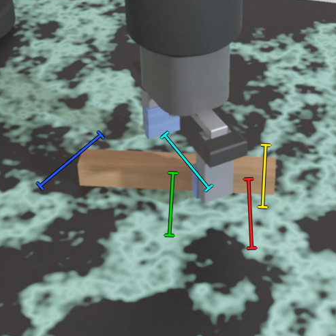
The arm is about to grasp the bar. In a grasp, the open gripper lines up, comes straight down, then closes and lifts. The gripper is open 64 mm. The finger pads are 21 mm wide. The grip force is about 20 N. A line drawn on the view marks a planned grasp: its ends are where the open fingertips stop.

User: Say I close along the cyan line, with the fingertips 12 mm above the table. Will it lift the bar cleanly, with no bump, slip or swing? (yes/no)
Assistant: yes
